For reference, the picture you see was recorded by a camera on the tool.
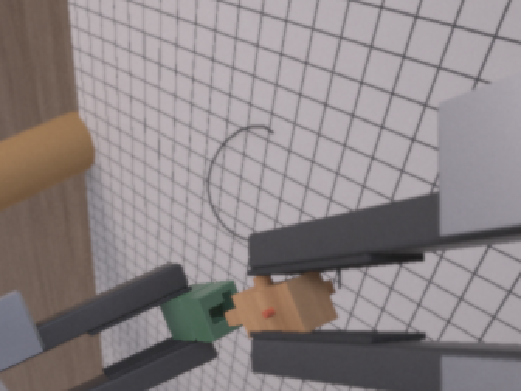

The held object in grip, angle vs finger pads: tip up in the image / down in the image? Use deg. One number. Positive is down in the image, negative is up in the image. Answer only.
5

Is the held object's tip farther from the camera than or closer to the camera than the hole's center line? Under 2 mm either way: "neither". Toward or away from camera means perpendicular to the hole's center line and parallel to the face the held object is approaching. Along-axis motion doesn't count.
closer

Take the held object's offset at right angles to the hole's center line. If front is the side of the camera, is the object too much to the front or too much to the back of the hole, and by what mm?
Too much to the front, 4 mm.

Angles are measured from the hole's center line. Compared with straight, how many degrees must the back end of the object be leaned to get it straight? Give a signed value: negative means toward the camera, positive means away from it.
+7°

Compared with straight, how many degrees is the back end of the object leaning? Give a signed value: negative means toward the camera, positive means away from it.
-7°

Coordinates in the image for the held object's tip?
(239, 314)

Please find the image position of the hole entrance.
(224, 310)

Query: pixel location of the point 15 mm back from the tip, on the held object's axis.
(272, 307)

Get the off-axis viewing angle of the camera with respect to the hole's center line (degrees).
33

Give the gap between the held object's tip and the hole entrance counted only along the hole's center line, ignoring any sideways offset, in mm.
12

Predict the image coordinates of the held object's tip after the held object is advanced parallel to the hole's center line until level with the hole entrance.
(212, 314)
